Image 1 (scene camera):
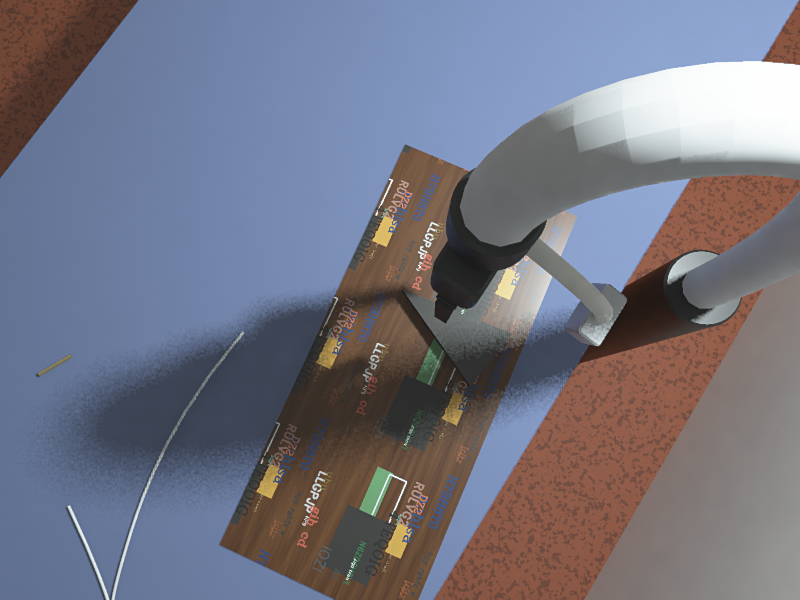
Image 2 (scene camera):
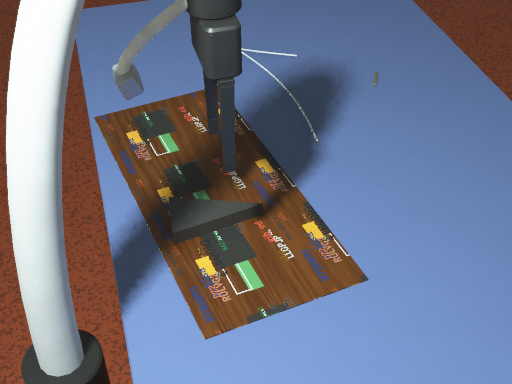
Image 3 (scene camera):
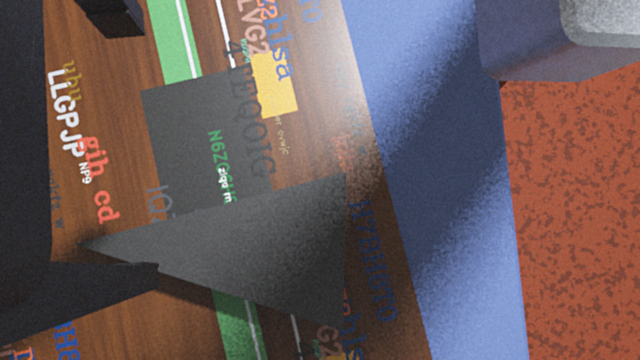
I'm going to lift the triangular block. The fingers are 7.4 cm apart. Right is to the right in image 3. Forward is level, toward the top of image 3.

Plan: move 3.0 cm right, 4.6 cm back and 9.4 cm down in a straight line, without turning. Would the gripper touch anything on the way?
No
